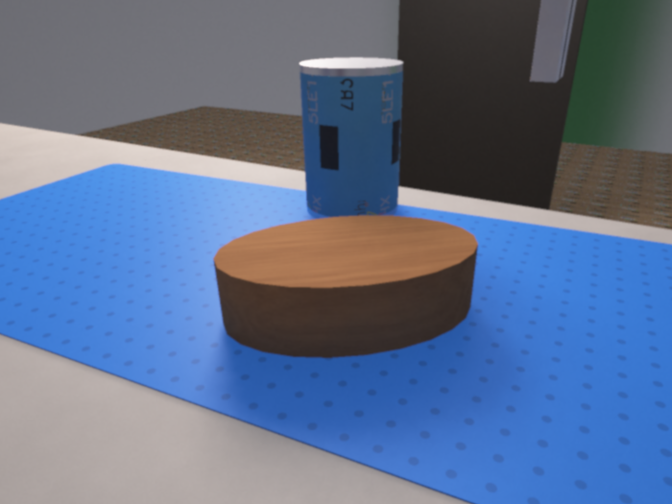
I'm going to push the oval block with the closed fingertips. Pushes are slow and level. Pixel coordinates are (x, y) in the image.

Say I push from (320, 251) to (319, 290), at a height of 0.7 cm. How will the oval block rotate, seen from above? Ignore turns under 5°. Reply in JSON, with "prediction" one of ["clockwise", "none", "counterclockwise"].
{"prediction": "counterclockwise"}

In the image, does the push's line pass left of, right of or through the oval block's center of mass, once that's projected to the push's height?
Left of it

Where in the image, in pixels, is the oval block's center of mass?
(349, 279)

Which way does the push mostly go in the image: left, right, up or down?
down
